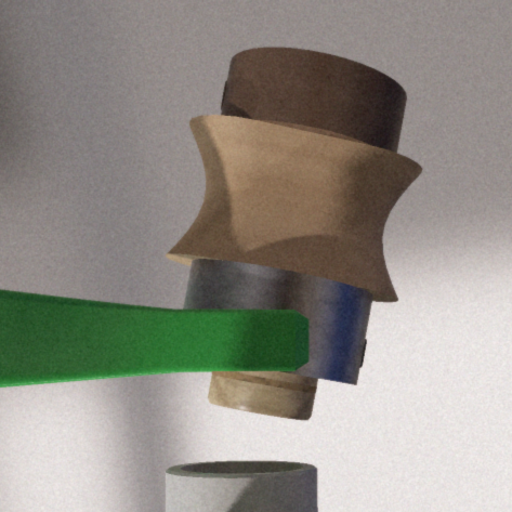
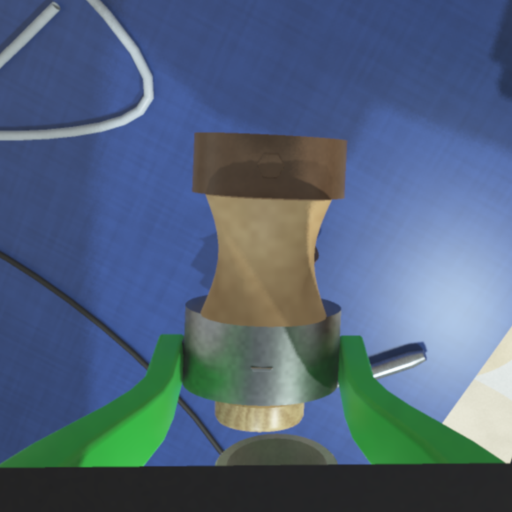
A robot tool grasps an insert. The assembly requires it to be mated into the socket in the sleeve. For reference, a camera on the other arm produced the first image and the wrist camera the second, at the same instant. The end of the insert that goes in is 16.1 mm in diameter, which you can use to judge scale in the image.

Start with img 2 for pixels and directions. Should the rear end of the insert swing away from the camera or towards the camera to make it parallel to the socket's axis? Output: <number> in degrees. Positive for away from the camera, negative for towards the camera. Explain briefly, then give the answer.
If it were straight, the insert would be seen about 61° from end-on
It's seen about 71° from end-on
Its rear end leans 71 - 61 = 10° away from the camera, so its tip points towards the camera
=> -10
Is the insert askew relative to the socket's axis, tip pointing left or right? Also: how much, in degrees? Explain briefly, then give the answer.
Tip at (259, 417)
50 mm back along its center line: (271, 141)
If it were straight, that would be at (266, 145)
The difference has a component of 4.1 px right
At about 5.8 px/mm, that's 4.1 / 5.8 = 0.7 mm
Its rear end leans asin(0.7 / 50) = 1° that way, so its tip points left
=> Left, 1°
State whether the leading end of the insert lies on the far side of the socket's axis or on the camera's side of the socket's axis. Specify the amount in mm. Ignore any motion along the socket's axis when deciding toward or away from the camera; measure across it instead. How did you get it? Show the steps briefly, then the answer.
Img 2: tip at (259, 417), socket at (277, 465)
Img 1: tip at (259, 411), socket at (242, 467)
Let g be the gap along the axis, d the offset away from img 2's camera, and s the offset to the right in img 2
s ≈ -3.5 mm
In img 2 it looks 8.2 mm out along the axis: 0.84 g + 0.54 d + 0.01 s = 8.2
In img 1 it looks 2.6 mm across the axis (right is positive): 1.0 d + 0.02 s = 2.6
Solving: g = 8.1 mm, d = 2.7 mm
=> Far side, 2.7 mm
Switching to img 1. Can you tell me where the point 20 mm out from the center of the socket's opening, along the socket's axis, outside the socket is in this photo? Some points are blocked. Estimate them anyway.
(241, 332)
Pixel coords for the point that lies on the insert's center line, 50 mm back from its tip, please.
(317, 88)
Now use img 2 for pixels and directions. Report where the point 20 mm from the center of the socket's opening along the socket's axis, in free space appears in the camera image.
(280, 363)
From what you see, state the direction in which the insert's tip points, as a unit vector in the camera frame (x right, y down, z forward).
[-0.05, 1.00, 0.04]
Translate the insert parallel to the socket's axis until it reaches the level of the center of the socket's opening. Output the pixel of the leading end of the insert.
(258, 457)
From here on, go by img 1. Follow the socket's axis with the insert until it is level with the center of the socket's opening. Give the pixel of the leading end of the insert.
(259, 464)
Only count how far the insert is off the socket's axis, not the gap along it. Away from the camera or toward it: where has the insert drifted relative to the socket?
Away from it
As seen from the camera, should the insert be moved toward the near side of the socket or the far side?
near
